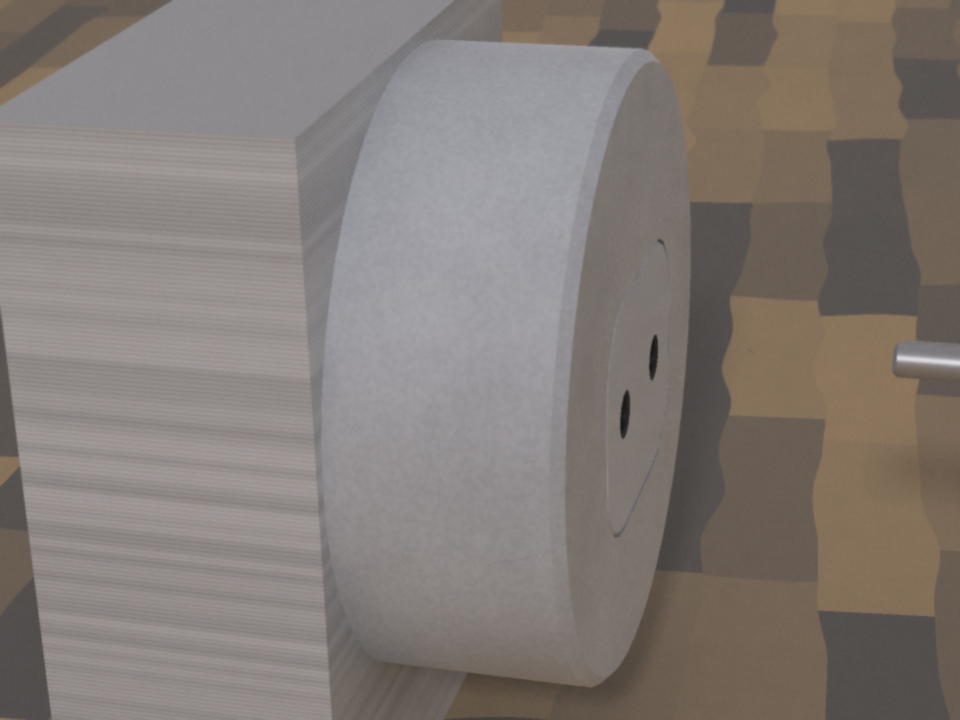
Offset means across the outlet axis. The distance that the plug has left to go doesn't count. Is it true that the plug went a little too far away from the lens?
No

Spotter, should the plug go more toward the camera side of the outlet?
No

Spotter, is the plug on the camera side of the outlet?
Yes

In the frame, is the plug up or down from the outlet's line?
It's up from the line in the frame.

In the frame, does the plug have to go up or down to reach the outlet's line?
It has to go down in the frame.

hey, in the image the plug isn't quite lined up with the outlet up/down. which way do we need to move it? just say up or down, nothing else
down
